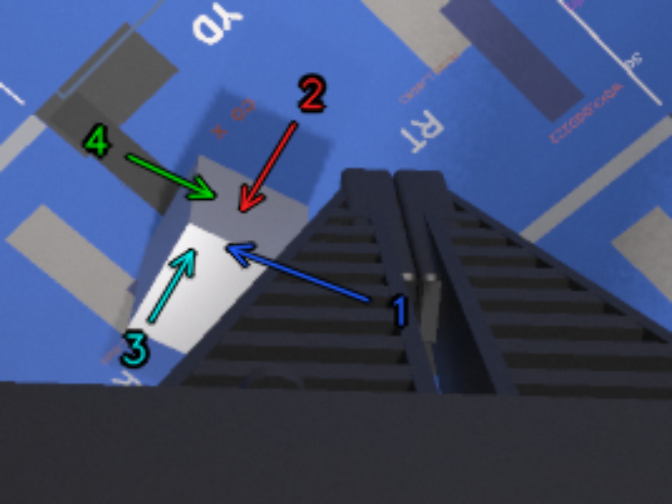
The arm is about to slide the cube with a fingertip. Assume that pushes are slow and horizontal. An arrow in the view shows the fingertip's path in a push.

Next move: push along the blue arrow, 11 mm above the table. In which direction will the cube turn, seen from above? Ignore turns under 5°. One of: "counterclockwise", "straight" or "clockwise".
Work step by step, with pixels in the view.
The push goes from [368, 300] to [230, 248].
In the view, it goes mostly left.
The center of mass is at [222, 263]. Projected to the push's height, it's at [224, 245].
The push's line passes through the center of mass.
Pushing left, through the center of mass, slides it with almost no turn.
Answer: straight
